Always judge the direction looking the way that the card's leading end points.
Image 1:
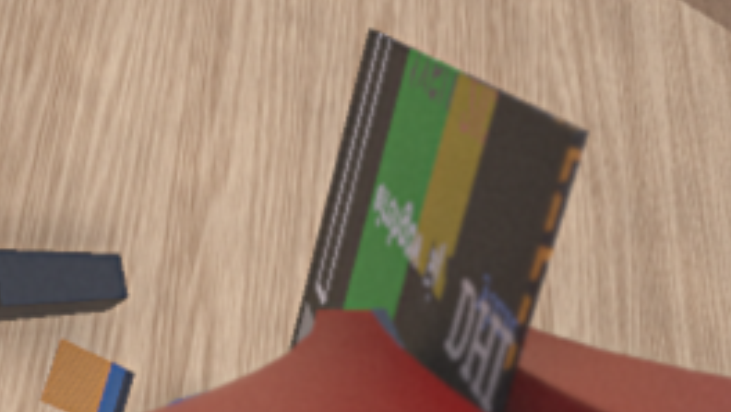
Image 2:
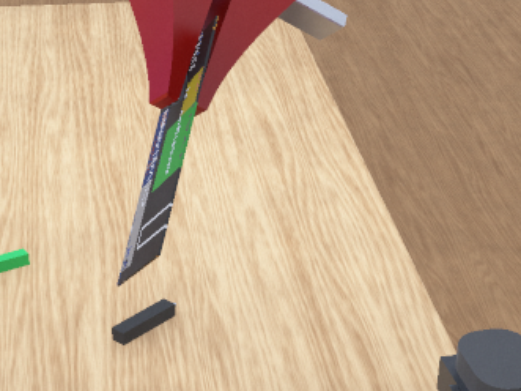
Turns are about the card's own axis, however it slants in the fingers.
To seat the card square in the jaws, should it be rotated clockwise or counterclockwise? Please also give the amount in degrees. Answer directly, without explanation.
counterclockwise, 12 degrees

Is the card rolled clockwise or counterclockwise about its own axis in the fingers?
clockwise
